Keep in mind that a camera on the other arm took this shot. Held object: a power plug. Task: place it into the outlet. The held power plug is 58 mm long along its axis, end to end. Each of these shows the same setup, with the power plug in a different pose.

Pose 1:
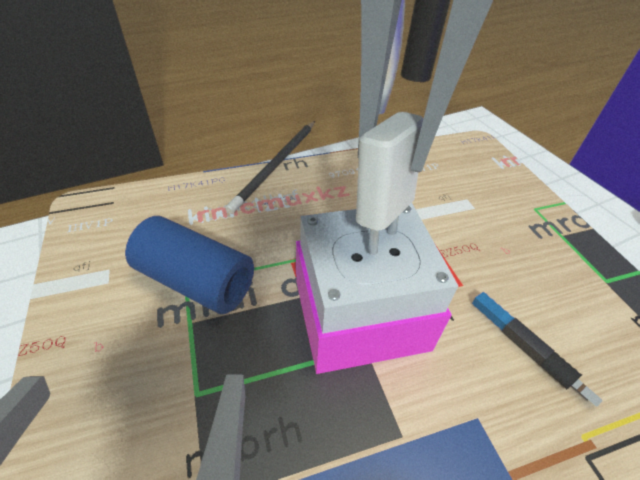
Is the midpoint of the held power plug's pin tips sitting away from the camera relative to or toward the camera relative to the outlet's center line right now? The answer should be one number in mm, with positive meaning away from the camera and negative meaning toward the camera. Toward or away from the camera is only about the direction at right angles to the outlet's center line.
6

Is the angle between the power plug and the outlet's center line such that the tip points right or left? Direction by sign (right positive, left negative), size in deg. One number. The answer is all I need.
5.5

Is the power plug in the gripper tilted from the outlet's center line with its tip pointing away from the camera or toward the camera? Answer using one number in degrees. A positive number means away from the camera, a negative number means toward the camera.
-8.3
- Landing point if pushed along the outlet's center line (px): (381, 246)

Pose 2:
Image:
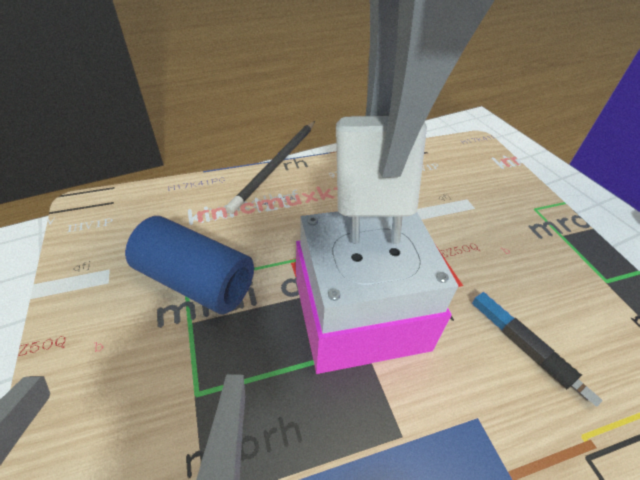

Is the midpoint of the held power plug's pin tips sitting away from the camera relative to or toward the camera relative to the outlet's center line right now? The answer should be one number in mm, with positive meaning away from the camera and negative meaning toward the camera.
3

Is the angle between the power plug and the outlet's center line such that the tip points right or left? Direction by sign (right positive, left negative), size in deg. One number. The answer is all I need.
7.2

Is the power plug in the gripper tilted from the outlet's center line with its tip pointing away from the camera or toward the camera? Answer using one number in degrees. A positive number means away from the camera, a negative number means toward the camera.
-10.2
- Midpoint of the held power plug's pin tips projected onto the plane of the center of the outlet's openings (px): (373, 249)

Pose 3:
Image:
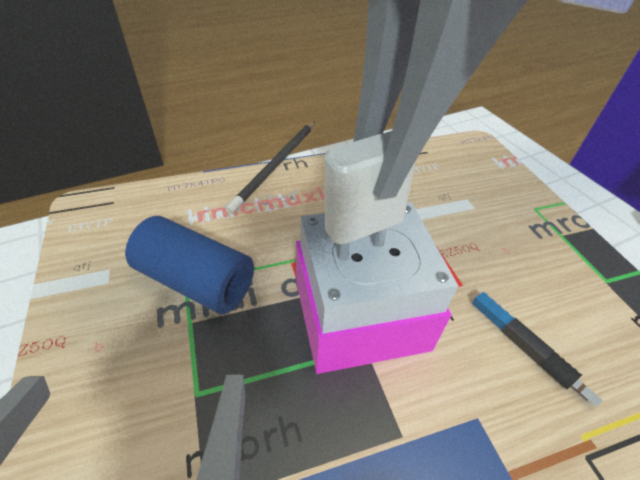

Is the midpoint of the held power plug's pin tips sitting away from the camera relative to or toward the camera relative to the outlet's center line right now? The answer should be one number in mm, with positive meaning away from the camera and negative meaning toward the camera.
-3

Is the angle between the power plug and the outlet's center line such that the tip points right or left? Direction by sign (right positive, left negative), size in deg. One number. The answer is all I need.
2.5

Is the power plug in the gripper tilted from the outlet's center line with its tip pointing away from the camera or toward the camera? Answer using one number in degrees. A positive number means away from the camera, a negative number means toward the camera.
2.1
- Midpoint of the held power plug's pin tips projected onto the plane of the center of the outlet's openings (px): (360, 256)

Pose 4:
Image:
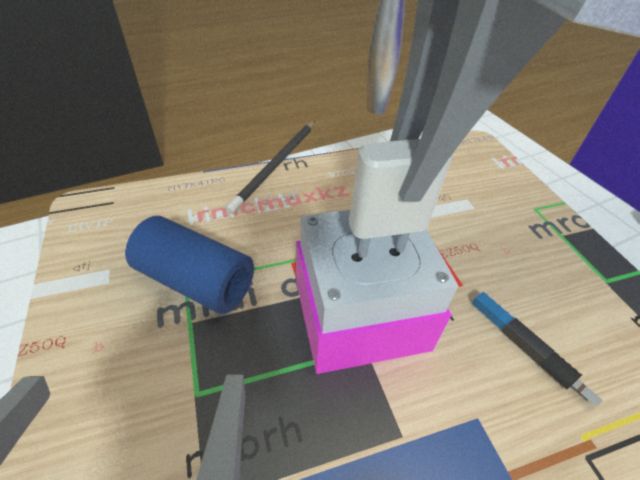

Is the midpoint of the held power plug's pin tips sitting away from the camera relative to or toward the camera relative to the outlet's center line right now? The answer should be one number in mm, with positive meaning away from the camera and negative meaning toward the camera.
1

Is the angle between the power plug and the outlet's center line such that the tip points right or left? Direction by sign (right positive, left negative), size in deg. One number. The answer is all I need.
-0.6
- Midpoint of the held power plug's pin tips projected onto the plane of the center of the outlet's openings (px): (381, 253)

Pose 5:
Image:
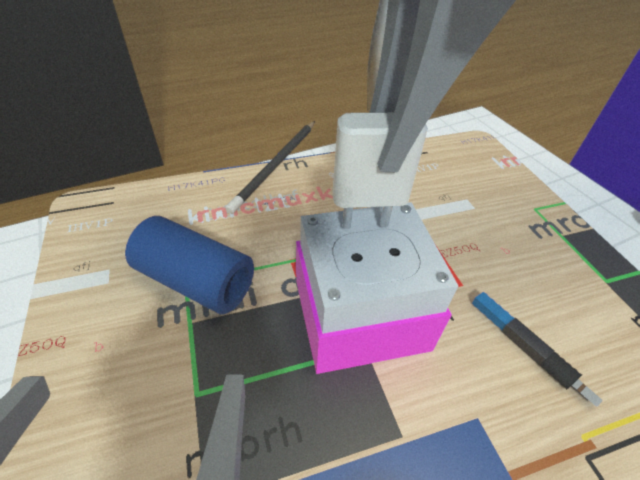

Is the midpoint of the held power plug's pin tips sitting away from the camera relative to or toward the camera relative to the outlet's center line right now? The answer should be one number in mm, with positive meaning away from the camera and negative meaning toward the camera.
14

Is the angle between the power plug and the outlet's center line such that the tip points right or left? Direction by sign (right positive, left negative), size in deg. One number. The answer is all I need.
0.0

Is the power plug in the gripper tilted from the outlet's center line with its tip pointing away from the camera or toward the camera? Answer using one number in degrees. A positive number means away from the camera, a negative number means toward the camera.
0.0
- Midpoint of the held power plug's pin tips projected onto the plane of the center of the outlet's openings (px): (364, 232)
